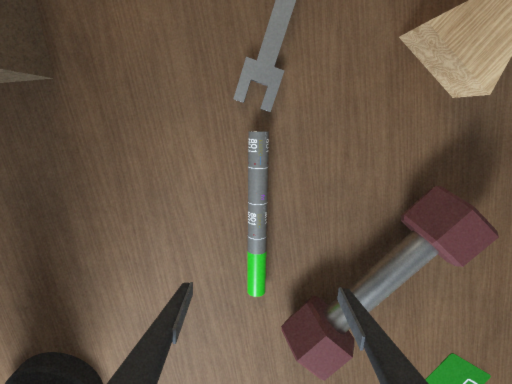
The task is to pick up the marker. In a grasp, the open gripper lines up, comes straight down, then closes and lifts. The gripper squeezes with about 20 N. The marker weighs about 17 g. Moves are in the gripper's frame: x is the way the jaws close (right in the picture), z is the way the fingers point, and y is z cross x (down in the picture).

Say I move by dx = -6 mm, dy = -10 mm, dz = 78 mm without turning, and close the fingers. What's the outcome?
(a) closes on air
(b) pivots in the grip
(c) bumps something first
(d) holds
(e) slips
a

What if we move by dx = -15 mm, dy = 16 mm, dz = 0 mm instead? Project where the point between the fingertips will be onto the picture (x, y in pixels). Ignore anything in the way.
(238, 315)

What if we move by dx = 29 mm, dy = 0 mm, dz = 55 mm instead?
(303, 247)

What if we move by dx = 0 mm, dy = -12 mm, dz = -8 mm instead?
(267, 278)

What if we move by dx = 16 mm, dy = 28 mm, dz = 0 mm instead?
(291, 335)

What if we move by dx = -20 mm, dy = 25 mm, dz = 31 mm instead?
(231, 294)

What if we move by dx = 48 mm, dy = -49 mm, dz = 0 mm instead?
(365, 209)

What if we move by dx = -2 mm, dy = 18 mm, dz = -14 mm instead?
(261, 336)
